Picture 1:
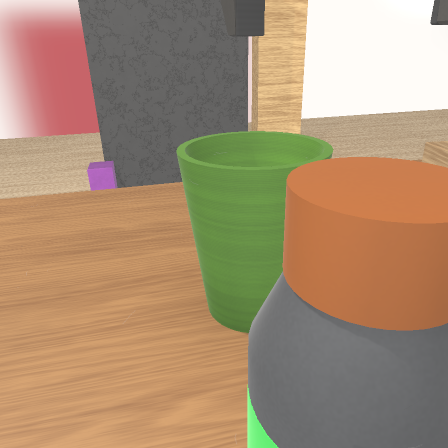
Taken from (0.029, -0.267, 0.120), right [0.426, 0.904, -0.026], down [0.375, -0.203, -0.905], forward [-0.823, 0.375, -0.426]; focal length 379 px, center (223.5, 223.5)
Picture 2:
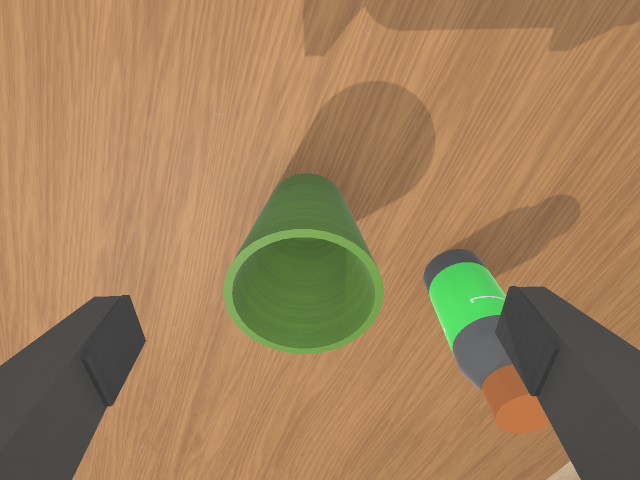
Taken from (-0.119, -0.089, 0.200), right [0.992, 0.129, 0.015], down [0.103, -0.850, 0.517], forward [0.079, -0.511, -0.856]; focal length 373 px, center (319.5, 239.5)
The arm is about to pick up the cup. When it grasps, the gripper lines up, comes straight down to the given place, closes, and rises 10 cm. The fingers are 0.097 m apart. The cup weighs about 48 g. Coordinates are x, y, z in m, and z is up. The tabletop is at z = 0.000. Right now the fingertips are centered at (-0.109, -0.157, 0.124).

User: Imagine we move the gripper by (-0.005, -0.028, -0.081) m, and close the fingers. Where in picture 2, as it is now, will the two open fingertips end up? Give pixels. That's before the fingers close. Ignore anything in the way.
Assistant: (201, 245) and (398, 240)

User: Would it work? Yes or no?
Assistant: Yes

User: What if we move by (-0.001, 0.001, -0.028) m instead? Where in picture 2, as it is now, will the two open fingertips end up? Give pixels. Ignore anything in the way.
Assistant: (171, 256) and (463, 249)

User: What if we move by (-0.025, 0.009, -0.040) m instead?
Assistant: (106, 210) and (389, 204)

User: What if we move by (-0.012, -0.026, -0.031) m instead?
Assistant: (148, 310) and (408, 304)
